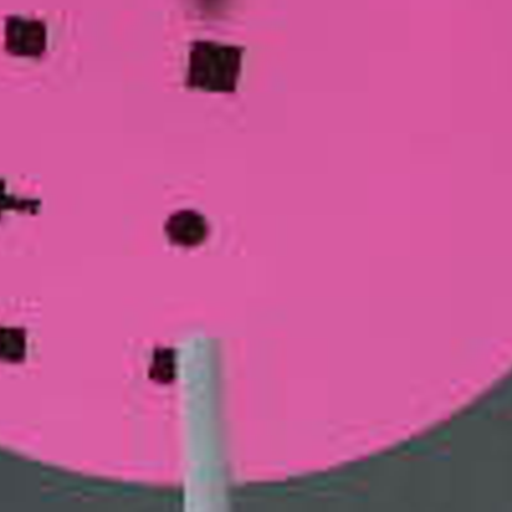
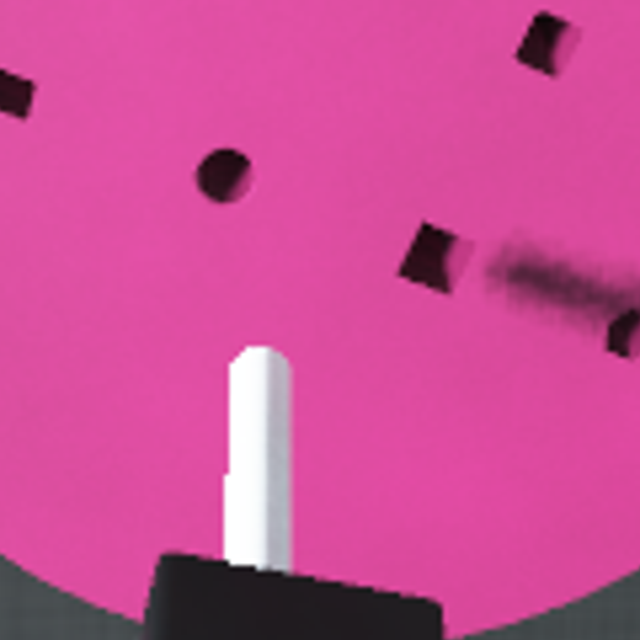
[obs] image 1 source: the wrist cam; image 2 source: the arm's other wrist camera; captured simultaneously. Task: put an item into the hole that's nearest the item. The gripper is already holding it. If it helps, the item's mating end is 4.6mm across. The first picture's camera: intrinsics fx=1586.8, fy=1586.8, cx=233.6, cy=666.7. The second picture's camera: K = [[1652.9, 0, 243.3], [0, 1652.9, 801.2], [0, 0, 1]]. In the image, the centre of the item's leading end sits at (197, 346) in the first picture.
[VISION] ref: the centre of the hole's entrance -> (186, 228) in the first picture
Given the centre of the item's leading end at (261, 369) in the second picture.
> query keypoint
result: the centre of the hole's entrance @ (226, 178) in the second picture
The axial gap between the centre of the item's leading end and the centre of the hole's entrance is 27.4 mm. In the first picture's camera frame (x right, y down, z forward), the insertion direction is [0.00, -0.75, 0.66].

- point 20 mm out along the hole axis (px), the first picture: (183, 330)
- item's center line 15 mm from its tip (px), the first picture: (203, 438)
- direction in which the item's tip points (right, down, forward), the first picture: [-0.06, -0.75, 0.66]
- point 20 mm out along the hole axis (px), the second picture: (225, 292)
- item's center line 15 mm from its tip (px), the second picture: (259, 490)
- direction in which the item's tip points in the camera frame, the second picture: [0.02, -0.76, 0.65]
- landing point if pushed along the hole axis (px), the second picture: (259, 204)
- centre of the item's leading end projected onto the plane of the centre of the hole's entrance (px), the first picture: (201, 204)
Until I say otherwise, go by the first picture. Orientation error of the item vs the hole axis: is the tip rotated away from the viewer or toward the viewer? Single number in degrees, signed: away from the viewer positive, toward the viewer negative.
0
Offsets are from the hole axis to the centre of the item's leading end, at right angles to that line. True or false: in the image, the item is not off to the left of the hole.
True
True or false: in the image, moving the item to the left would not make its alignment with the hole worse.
True
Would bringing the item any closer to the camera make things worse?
Yes
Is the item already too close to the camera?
Yes
